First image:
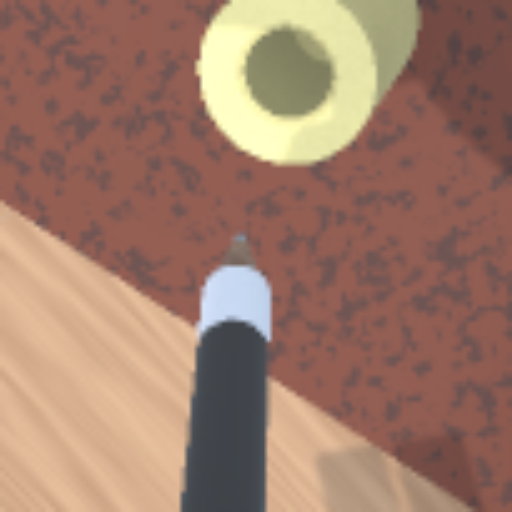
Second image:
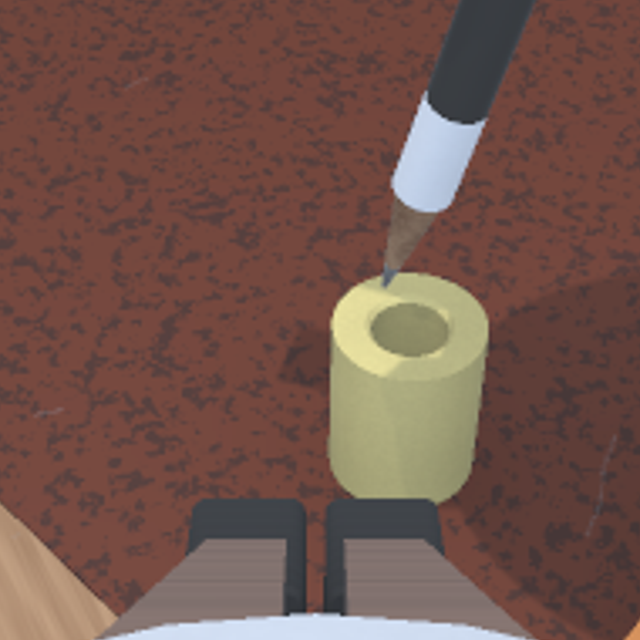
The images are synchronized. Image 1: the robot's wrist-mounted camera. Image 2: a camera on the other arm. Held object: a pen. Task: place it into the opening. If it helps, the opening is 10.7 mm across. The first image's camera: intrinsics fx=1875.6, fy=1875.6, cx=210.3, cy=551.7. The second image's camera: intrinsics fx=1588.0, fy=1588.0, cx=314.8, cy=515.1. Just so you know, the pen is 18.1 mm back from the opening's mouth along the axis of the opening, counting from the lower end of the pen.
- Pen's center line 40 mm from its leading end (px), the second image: (486, 28)
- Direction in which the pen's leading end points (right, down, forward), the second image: [-0.23, 0.55, 0.80]
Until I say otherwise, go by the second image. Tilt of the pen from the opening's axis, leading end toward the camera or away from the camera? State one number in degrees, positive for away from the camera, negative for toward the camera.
4.6
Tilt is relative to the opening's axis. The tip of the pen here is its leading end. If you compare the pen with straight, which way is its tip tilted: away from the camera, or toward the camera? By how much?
Away from the camera, 4.6 degrees
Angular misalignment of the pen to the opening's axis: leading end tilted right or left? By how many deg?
Left, 13.1°
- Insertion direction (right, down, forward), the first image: [0.28, -0.49, 0.82]
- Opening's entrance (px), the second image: (410, 325)
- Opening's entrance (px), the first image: (286, 75)
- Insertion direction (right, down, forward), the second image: [-0.01, 0.64, 0.77]
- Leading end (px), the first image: (240, 235)
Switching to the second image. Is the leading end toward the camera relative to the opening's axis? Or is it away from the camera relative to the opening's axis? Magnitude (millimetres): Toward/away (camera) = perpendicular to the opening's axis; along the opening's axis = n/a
Toward, 12.6 mm
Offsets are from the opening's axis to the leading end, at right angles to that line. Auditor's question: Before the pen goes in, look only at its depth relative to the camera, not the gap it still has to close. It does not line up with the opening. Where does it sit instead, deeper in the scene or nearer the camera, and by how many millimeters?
Nearer the camera, 12.6 mm
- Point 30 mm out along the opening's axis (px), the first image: (216, 157)
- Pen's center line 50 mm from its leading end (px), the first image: (226, 449)
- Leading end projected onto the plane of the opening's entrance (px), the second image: (378, 389)
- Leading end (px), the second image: (384, 286)
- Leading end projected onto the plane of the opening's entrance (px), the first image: (279, 182)
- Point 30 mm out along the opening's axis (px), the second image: (424, 145)
